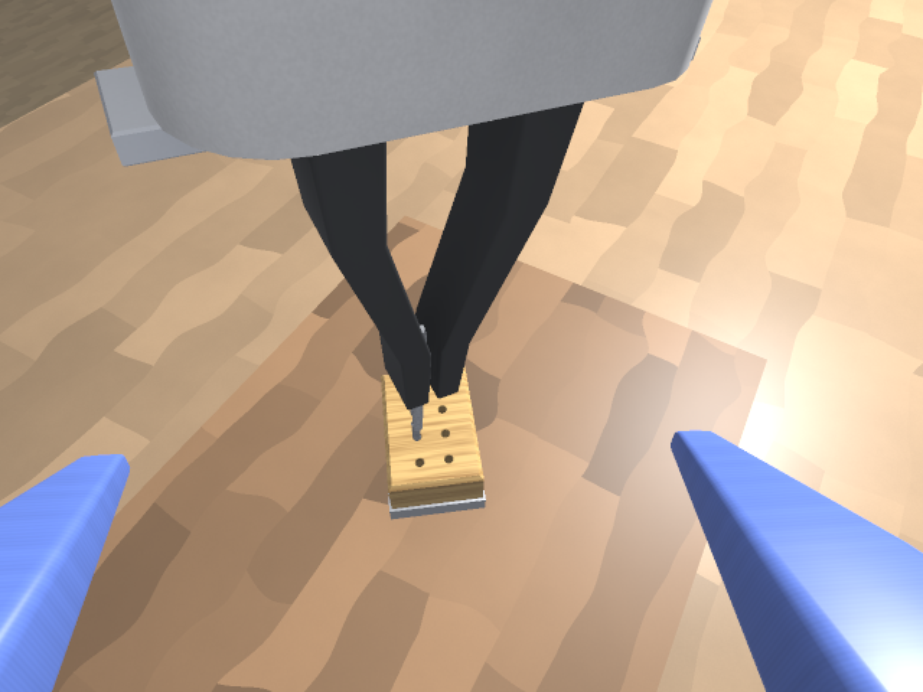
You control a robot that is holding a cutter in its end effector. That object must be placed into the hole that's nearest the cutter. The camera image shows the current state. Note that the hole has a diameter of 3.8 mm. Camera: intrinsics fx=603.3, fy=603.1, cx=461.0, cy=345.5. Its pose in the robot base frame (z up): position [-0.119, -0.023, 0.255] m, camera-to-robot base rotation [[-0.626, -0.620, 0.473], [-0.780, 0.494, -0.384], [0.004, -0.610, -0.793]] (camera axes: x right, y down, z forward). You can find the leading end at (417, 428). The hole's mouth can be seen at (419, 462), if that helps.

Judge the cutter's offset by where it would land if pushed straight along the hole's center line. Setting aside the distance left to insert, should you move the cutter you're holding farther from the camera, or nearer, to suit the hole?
Farther
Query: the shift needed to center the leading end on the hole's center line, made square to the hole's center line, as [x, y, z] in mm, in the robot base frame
[2.1, -0.3, 0.0]
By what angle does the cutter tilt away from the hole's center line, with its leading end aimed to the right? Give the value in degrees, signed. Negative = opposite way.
-5
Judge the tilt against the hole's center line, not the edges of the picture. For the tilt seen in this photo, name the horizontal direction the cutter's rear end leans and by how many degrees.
Right, 5°
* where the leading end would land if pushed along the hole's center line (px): (421, 466)
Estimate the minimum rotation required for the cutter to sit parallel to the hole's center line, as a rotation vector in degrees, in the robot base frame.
[-5, 1, 0]
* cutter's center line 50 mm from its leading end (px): (421, 340)
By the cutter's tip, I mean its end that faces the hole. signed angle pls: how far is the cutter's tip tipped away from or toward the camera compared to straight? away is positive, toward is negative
-2°
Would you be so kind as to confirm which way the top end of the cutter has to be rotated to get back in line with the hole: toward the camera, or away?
Toward
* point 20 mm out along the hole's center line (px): (416, 438)
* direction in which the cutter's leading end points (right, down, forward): [-0.08, 0.64, 0.76]
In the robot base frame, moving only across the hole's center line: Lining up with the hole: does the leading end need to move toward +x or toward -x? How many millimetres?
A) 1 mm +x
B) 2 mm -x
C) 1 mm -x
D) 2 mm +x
D
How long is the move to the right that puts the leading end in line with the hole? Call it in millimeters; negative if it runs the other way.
-1
